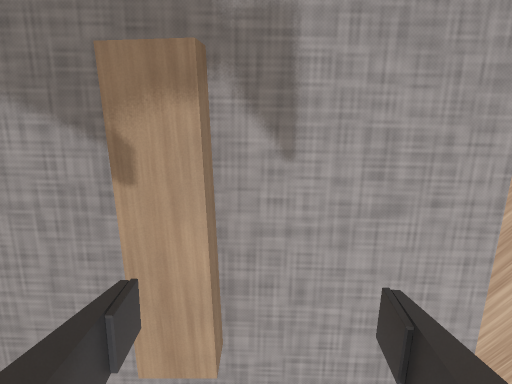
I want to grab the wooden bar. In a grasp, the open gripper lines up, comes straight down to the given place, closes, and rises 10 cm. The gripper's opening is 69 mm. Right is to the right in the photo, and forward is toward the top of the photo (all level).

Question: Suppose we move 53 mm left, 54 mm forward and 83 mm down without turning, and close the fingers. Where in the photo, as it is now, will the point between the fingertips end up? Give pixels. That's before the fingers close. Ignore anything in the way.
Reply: (149, 105)

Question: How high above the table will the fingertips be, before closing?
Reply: 20 mm

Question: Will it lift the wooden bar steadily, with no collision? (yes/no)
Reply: yes

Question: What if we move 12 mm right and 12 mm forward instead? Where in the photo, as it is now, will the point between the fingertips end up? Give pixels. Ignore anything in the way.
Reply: (302, 272)

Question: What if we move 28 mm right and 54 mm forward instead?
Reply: (372, 118)
